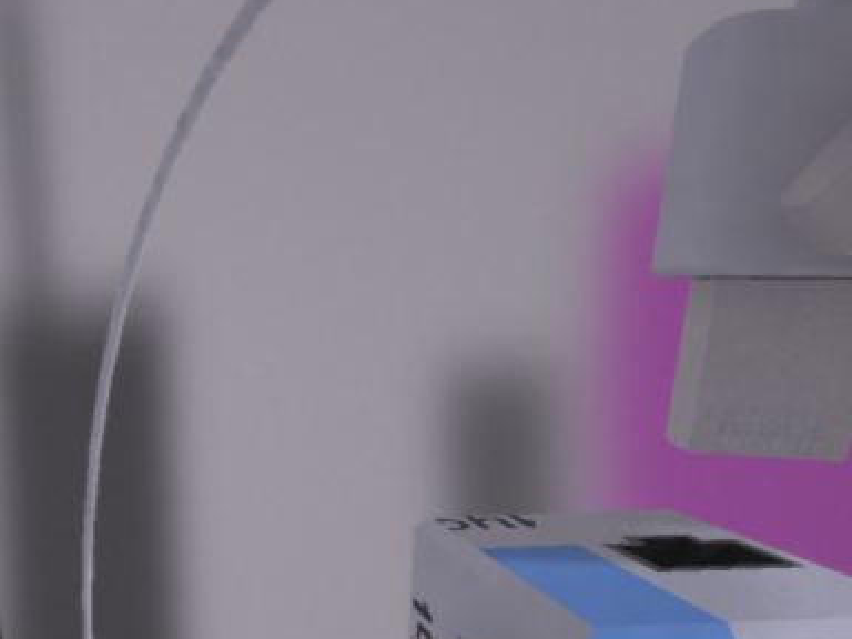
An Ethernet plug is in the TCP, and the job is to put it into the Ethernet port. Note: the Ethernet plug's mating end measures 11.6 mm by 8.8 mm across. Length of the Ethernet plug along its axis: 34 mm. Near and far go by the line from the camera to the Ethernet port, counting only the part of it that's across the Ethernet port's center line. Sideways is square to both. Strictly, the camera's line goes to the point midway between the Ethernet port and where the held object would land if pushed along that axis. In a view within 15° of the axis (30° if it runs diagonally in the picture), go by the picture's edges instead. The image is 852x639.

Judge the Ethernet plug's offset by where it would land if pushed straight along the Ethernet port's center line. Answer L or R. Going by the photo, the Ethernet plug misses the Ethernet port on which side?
R

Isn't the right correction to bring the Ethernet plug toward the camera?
No

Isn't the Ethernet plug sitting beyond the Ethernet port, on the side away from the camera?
No

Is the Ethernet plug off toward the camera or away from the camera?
toward the camera

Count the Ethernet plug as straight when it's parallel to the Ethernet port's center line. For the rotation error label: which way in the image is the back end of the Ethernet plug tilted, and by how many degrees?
Right, 2°

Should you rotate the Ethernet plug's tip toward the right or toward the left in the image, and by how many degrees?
Toward the right, 2°
